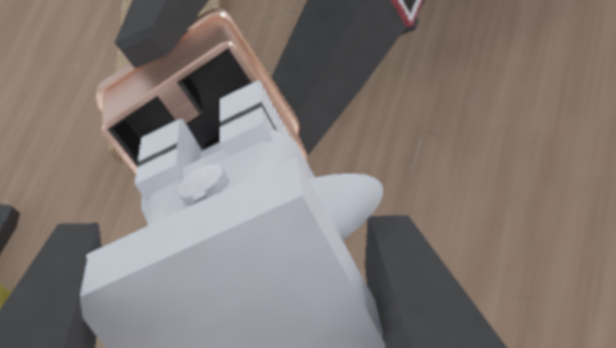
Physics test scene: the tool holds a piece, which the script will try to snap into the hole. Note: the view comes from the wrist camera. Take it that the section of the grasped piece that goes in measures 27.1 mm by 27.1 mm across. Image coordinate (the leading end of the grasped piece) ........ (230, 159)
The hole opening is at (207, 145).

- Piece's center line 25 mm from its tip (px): (232, 220)
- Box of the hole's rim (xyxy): [121, 55, 291, 227]
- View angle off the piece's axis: 27.1°
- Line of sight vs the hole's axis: 22.2°
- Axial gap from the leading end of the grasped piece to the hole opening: 11.3 mm
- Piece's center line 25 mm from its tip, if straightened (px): (246, 210)
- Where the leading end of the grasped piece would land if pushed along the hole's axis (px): (225, 139)
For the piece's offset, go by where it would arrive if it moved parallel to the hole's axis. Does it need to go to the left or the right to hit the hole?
left
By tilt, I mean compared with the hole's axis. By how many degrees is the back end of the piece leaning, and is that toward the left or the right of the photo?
6.9°, toward the left.
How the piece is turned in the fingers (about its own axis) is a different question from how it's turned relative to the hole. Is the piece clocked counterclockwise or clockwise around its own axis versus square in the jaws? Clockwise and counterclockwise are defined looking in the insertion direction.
Counterclockwise
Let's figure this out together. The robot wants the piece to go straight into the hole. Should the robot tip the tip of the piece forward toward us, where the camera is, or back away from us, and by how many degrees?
Back away from us, 3.1 degrees.
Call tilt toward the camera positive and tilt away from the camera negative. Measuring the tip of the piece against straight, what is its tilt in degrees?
+3.1°
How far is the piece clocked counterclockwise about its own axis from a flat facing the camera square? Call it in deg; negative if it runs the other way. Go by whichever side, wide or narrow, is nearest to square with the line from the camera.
26.6
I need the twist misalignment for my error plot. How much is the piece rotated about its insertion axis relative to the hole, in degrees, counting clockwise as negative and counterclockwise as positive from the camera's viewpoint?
-4.9°
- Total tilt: 7.6°
